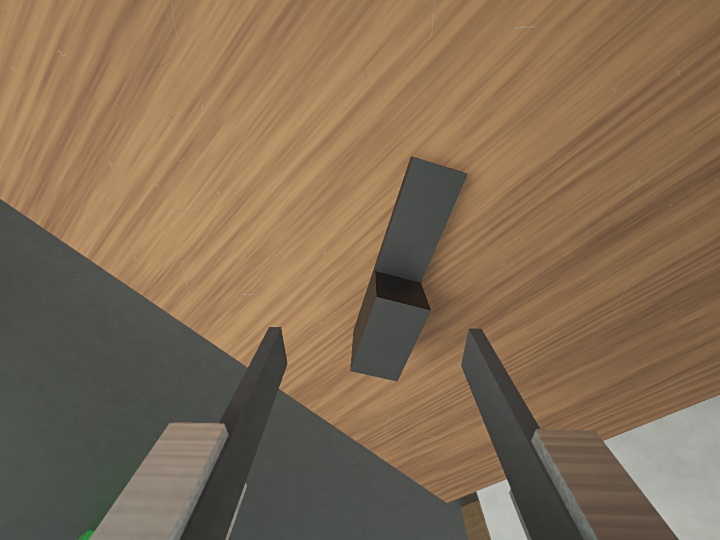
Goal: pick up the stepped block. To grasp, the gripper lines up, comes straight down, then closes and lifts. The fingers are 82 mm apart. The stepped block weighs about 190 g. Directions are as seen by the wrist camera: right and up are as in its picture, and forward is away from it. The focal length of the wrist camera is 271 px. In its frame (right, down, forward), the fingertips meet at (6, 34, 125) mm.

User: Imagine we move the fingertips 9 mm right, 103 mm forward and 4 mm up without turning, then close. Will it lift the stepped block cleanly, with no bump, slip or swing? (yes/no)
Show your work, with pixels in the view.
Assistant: Open fingertips: (329, 306) and (426, 306)
Their height above the table: 27 mm
Way in: clear.
The fingers overlap it by 26 mm from their tips.
Width at the pads: 46 mm
Once gripped, the pads press on it about 5° from head-on.
Weight: about 190 g
Center of mass: (391, 302), 1 mm horizontally from the middle of where it's gripped
The pads can hold that.
Answer: yes

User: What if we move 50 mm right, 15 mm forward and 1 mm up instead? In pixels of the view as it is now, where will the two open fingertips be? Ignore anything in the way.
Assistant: (389, 334) and (550, 335)

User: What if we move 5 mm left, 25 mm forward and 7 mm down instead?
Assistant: (289, 344) and (437, 345)

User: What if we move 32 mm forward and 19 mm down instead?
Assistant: (300, 361) and (442, 362)

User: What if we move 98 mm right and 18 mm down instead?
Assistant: (495, 383) and (677, 385)

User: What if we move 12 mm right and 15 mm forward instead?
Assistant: (316, 336) and (475, 337)

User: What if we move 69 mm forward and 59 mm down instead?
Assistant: (311, 399) and (426, 401)

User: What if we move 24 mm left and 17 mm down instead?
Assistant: (234, 380) and (411, 383)

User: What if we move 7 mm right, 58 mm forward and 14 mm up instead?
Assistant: (319, 300) and (441, 300)
